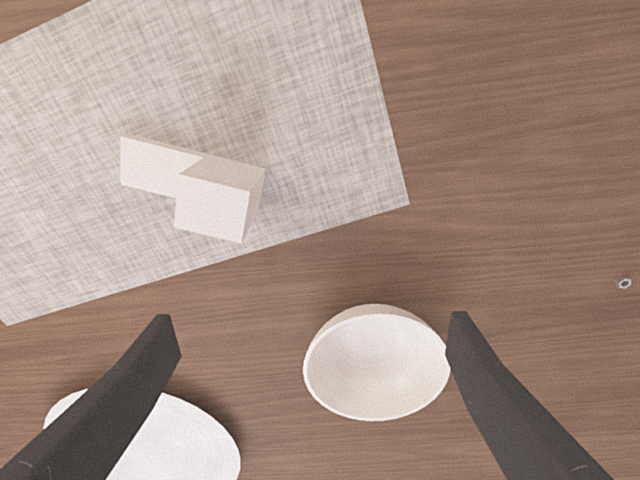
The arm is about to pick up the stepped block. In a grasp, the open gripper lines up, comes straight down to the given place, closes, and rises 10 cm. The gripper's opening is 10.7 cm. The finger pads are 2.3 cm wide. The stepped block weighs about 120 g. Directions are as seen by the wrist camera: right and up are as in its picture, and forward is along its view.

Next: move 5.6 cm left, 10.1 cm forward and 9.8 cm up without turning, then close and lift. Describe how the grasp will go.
It slips out as the fingers close.

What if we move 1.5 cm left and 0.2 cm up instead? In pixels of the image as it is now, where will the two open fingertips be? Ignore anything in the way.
(137, 331) and (408, 328)

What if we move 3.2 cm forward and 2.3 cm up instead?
(203, 272) and (422, 269)
